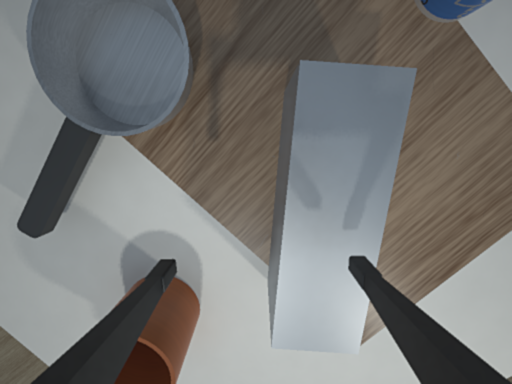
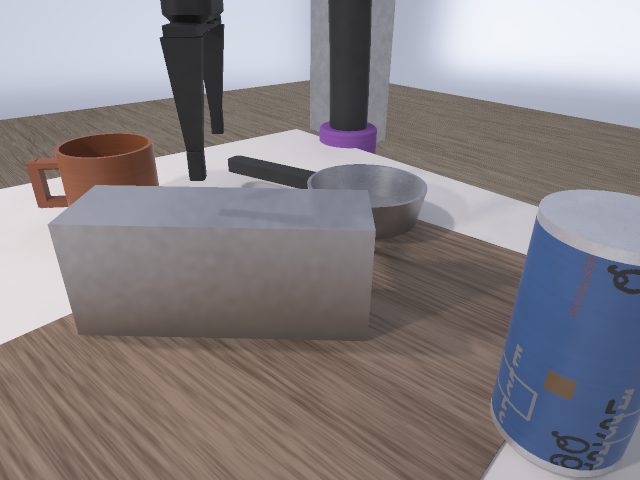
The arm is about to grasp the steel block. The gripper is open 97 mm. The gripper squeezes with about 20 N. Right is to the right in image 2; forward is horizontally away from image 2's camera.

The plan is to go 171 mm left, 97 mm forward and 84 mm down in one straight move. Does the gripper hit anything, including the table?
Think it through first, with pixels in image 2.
Path of the gripper's tip: (209, 152) to (61, 204)
Height above the table: 103 mm to 19 mm
After 55 mm, a finger hits the steel block at (149, 196).
Answer: Yes
